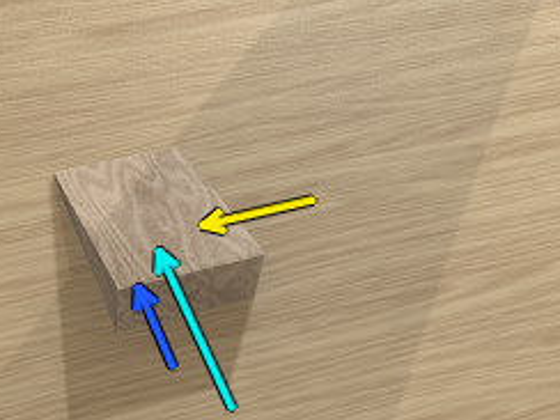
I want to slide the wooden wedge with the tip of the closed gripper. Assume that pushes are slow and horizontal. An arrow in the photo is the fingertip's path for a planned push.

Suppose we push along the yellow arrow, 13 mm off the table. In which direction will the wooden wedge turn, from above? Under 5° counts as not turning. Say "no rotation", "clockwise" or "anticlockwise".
no rotation
